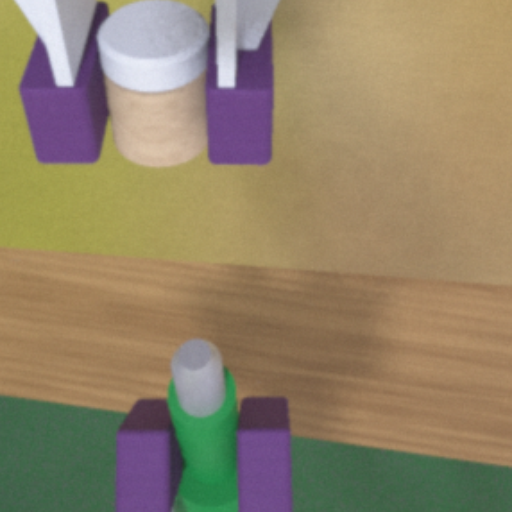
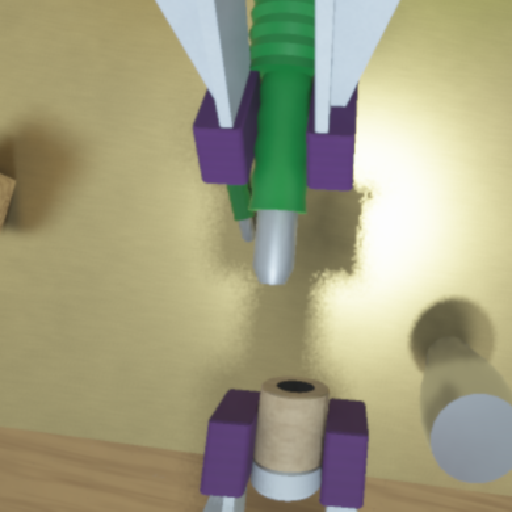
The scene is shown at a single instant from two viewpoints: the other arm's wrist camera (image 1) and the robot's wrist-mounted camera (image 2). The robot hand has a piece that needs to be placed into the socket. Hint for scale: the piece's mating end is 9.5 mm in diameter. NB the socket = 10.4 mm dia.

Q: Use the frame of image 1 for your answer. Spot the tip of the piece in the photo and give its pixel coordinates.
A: (194, 354)

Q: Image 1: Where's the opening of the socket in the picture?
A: (163, 131)

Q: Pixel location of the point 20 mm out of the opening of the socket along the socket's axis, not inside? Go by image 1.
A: (169, 202)

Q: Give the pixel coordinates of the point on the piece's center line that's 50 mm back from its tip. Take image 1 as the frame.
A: (213, 455)

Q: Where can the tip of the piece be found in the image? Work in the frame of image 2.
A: (272, 283)

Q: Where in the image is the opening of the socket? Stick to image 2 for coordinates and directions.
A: (295, 386)

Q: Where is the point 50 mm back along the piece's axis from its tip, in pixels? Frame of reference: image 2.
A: (289, 74)

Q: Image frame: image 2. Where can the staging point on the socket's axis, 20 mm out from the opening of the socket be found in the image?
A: (303, 308)

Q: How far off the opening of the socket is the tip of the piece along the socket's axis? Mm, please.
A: 29.7 mm

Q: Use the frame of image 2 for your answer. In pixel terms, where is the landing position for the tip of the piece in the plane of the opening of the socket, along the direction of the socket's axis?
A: (256, 423)

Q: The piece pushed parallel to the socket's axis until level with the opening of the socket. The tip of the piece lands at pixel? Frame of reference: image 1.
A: (187, 255)

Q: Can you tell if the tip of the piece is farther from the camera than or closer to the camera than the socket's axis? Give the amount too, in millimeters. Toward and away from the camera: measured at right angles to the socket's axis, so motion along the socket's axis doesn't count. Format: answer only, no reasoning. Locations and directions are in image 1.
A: Closer, 28.1 mm

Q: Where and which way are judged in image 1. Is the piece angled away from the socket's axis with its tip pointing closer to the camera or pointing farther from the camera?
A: Closer

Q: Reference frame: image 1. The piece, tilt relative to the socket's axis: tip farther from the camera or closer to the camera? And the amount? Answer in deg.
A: Closer, 3.3°

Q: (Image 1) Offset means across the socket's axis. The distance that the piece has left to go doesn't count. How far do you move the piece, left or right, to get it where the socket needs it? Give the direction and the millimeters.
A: 2.2 mm left

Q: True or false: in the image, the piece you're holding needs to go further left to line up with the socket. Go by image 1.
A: True

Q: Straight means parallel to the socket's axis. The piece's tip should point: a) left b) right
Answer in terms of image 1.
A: b

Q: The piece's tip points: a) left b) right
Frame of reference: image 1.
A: a
